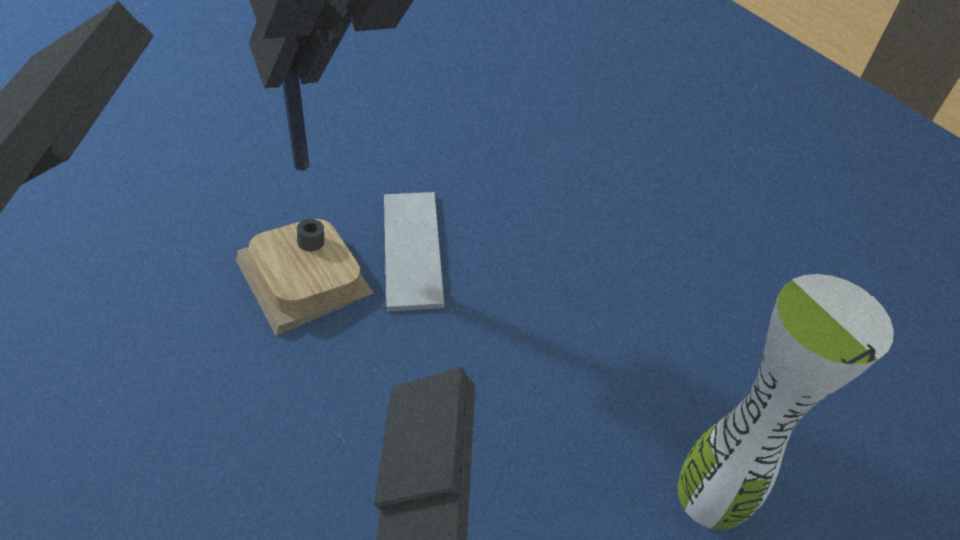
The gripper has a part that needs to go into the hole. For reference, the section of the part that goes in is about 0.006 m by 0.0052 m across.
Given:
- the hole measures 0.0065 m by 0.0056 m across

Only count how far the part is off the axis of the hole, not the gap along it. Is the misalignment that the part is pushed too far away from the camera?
Yes
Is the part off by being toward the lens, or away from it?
Away from the lens, 5.6 mm.
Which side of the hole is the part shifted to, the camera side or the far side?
The far side, 5.6 mm.
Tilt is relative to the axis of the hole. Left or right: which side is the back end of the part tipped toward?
Left
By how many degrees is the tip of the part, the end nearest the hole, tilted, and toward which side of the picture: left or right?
4° to the right
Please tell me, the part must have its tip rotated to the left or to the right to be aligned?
To the left.
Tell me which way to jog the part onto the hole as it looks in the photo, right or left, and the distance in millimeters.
Right, 2.6 millimeters
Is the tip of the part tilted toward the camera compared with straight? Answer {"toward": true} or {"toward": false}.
{"toward": false}
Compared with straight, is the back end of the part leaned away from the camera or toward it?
Toward the camera
